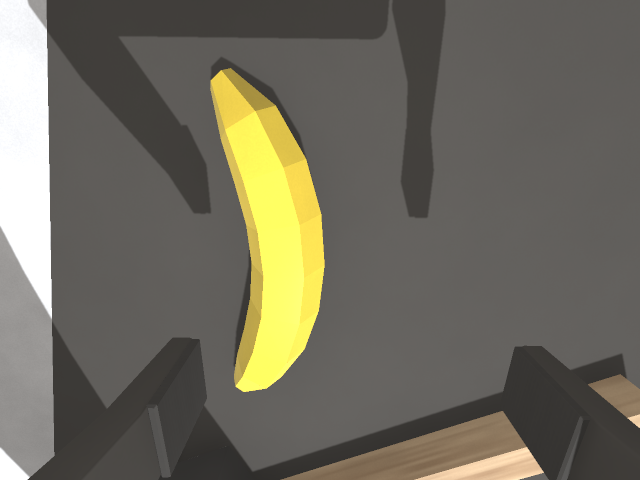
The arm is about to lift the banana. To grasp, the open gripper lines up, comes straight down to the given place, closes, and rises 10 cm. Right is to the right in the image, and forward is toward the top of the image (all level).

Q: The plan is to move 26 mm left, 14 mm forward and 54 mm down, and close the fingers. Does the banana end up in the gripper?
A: Yes
